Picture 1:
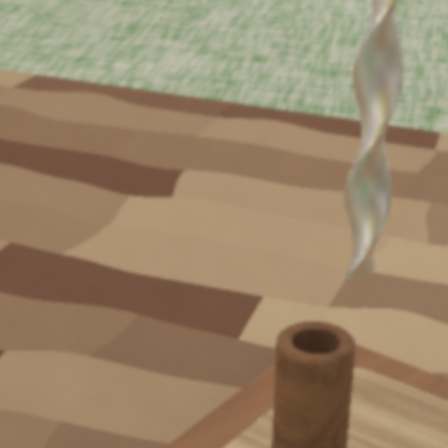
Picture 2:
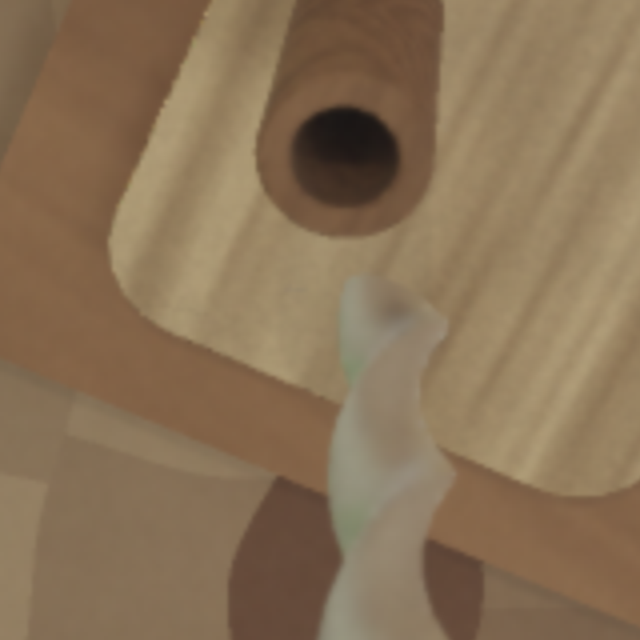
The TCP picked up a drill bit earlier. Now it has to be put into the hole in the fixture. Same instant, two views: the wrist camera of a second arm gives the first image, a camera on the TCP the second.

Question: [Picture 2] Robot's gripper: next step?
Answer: Tilt the drill bit's back end 2 degrees to the left, pivoting on its leading end. Shift the drill bit 4.0 mm to the left and 4.5 mm nearer to the camera. Then push it straight in.
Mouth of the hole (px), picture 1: x=316, y=340
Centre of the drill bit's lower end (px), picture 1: x=360, y=270
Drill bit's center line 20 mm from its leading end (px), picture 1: x=373, y=124
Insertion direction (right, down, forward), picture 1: [-0.03, 0.83, 0.55]
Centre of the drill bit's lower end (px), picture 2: x=393, y=305
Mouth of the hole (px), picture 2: x=344, y=159
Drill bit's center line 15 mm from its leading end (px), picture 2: x=392, y=441
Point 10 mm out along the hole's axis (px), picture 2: x=332, y=228
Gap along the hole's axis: 9.4 mm
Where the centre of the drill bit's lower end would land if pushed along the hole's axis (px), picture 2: x=400, y=236
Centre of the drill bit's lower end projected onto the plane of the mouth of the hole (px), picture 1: x=355, y=331
